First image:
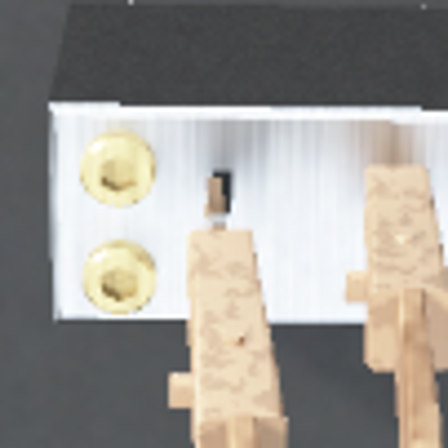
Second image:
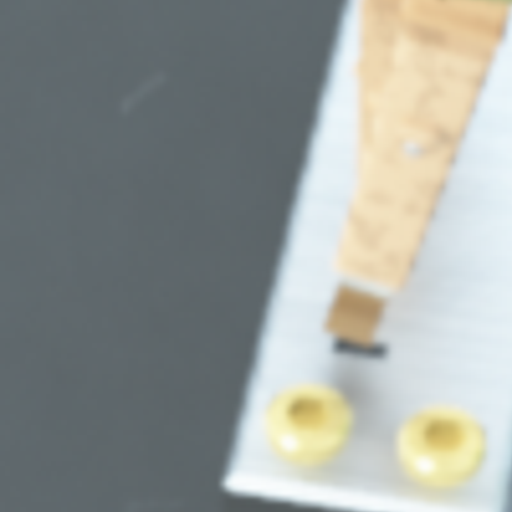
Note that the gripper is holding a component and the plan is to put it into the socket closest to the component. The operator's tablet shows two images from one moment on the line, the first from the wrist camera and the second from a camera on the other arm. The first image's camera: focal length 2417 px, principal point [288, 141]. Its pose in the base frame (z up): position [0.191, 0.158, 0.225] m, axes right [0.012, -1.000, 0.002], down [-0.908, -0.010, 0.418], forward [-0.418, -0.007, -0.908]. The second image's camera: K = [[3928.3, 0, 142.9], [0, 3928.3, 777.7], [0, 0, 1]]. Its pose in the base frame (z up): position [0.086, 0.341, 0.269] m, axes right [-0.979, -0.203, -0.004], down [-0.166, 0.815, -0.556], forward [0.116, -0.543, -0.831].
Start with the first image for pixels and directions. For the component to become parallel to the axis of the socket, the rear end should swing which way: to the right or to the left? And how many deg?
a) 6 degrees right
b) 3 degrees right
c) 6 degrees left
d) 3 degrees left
c

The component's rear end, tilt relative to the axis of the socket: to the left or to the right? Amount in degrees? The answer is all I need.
6 degrees right

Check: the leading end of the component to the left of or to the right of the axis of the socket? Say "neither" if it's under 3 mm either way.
neither

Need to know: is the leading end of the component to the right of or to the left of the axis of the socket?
Left

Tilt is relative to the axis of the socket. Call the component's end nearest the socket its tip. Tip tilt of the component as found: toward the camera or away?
As found, the tip is tilted 10° toward the camera.

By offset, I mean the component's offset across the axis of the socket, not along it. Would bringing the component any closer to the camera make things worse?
Yes

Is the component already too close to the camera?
Yes

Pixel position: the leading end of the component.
[212, 195]

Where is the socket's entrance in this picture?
[222, 192]

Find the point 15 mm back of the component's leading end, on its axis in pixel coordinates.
[226, 317]

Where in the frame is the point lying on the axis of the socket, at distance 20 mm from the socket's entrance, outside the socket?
[216, 315]

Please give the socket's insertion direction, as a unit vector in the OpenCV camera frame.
[0.00, -0.42, 0.91]

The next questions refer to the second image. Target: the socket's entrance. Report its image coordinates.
[360, 348]

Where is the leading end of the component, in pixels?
[347, 333]

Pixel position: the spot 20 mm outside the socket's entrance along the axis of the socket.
[373, 153]

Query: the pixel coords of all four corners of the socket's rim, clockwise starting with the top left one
[334, 335], [390, 344], [386, 360], [330, 351]

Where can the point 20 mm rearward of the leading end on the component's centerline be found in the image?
[417, 129]

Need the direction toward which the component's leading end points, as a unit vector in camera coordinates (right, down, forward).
[-0.19, 0.59, 0.79]

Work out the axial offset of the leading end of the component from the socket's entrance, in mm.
2.2

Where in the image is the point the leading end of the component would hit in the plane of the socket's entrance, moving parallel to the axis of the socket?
[346, 353]

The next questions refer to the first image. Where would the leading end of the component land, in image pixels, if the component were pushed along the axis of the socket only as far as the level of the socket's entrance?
[213, 182]

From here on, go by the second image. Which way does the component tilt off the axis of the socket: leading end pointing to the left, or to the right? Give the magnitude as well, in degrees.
11 degrees left

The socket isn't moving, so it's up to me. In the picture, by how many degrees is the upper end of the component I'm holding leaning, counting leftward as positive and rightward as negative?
-11°

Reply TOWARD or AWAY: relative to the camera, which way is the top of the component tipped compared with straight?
AWAY

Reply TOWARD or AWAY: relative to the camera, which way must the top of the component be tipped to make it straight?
TOWARD
